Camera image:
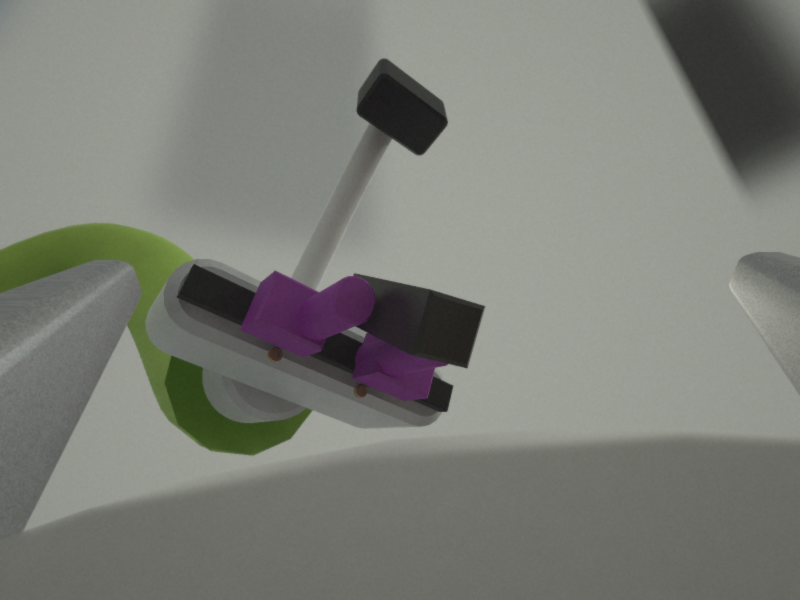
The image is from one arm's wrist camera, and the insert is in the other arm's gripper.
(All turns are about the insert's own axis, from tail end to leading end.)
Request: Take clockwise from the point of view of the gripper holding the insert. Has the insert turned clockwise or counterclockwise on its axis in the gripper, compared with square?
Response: Clockwise
